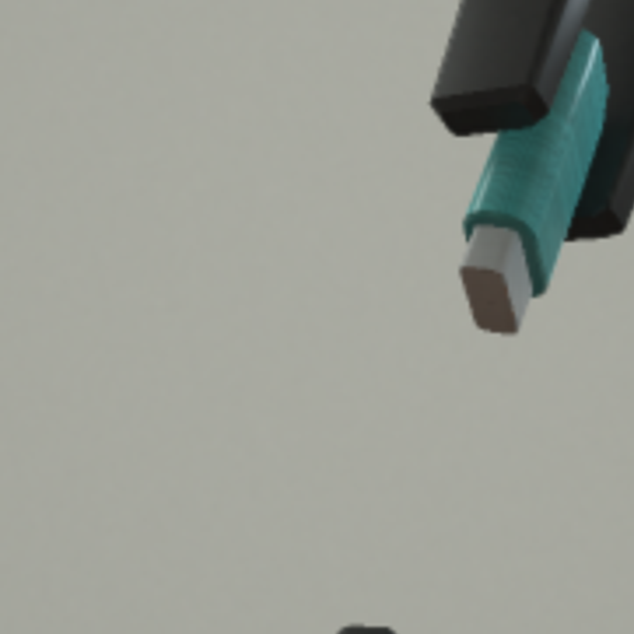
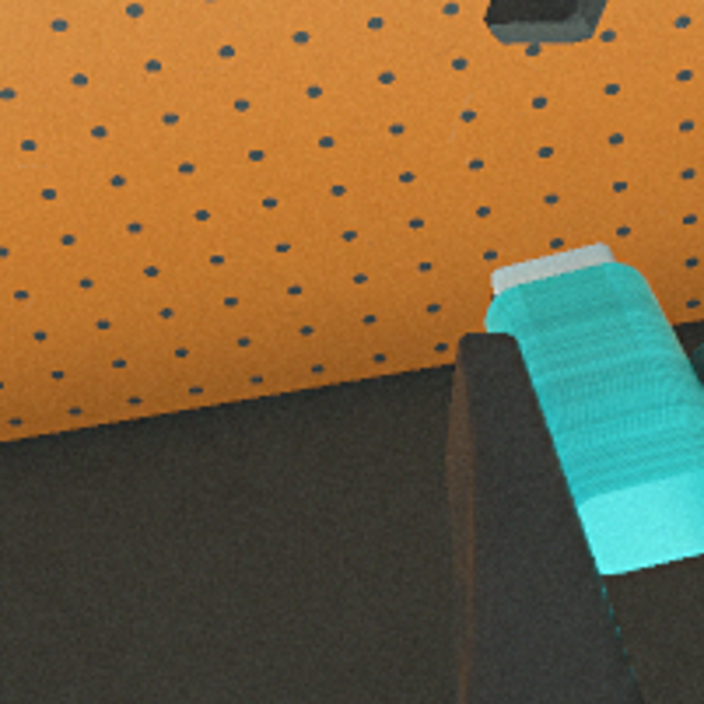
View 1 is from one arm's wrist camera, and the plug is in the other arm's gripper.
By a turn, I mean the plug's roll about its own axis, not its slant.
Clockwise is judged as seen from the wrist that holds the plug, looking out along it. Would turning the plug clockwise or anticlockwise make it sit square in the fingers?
clockwise
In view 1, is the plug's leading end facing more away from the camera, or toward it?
toward
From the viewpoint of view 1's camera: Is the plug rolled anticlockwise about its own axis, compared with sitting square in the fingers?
no
